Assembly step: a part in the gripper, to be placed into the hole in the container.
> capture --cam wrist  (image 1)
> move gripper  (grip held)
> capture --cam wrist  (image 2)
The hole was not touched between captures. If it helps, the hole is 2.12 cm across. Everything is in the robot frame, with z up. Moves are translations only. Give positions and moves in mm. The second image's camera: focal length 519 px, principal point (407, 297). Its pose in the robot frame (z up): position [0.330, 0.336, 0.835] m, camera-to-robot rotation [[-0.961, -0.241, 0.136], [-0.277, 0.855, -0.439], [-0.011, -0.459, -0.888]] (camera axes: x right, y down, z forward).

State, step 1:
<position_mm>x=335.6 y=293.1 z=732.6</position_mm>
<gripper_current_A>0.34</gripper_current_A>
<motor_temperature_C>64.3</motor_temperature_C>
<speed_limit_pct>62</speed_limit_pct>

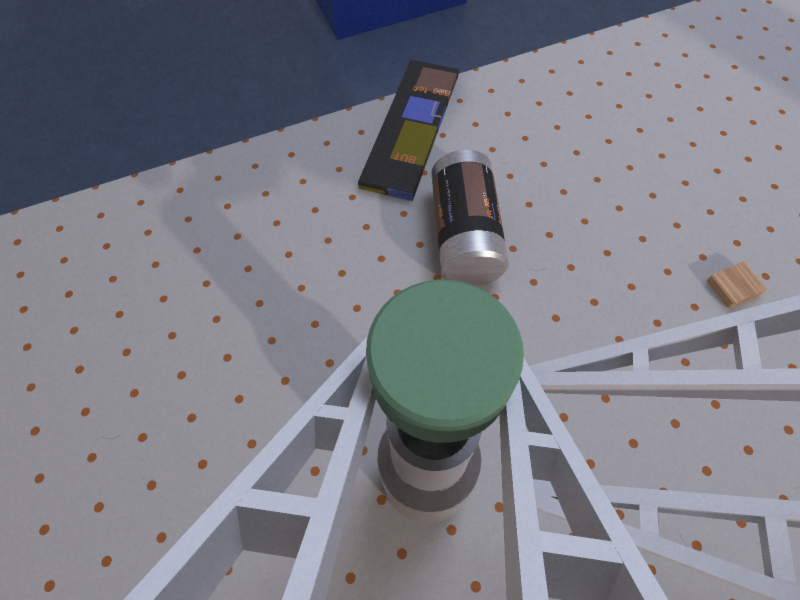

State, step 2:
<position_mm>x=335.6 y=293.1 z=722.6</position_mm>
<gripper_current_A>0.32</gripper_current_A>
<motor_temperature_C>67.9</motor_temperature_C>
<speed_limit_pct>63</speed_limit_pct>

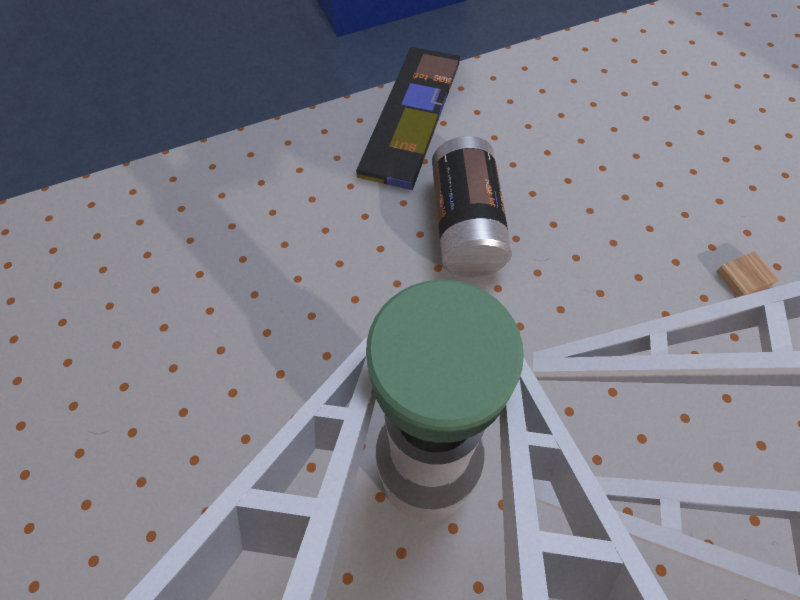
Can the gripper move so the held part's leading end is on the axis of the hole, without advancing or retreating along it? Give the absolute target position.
x=335.6 y=293.1 z=722.6
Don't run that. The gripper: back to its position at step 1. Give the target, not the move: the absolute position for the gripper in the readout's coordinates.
x=335.6 y=293.1 z=732.6
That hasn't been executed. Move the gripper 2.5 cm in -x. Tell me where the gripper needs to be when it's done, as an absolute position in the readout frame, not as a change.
x=310.6 y=293.1 z=722.6
